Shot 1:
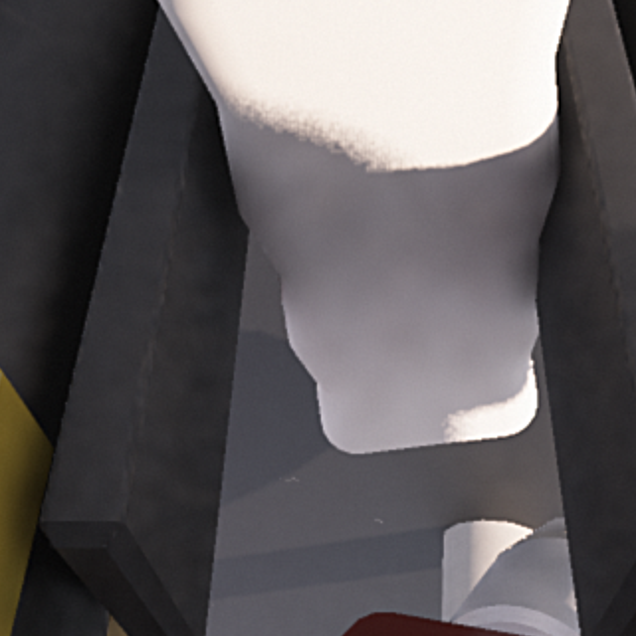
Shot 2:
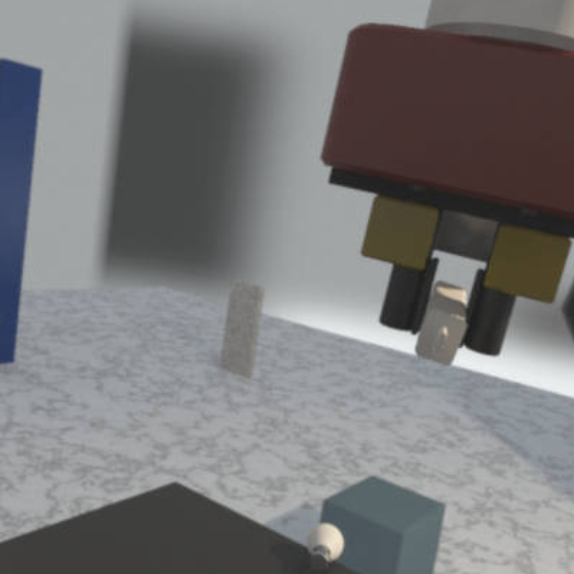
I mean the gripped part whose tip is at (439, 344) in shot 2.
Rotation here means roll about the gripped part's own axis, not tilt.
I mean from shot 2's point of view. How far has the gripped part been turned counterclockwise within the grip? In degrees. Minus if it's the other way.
-5
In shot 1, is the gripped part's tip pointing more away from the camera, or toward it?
away
